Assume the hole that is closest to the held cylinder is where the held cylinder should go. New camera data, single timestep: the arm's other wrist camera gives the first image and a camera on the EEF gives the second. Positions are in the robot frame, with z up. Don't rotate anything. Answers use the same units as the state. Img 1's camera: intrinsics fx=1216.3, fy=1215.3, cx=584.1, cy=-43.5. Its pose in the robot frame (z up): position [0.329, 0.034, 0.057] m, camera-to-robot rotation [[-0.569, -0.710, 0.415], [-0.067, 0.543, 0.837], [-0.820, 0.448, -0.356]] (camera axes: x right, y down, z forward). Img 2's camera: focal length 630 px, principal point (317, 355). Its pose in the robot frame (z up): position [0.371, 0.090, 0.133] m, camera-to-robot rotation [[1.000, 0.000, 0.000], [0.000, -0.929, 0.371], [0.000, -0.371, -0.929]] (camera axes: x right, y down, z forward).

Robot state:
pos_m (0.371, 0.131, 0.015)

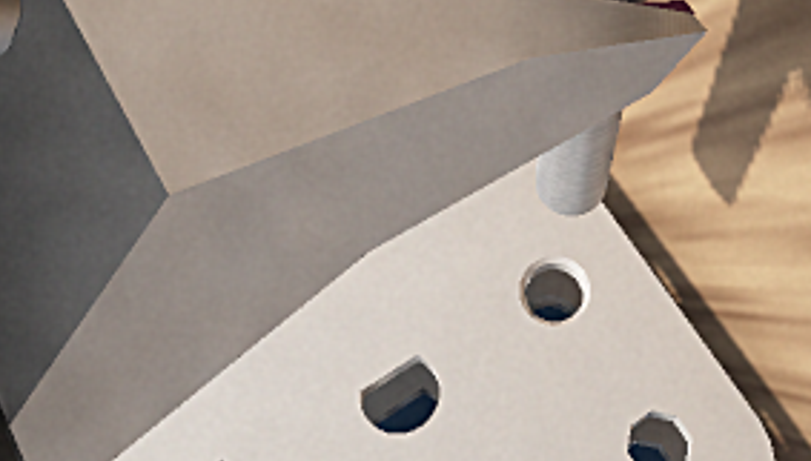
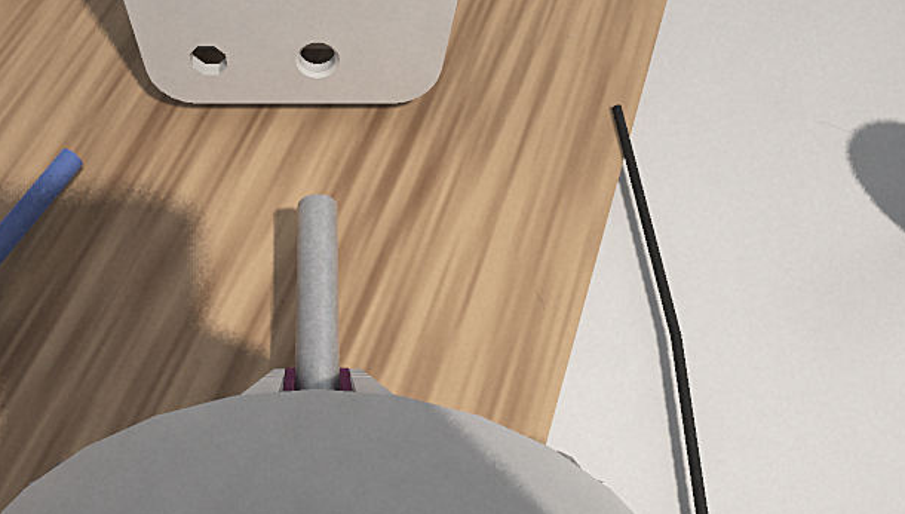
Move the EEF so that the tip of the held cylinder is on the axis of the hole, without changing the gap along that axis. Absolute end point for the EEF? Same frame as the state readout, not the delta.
(0.371, 0.131, 0.015)
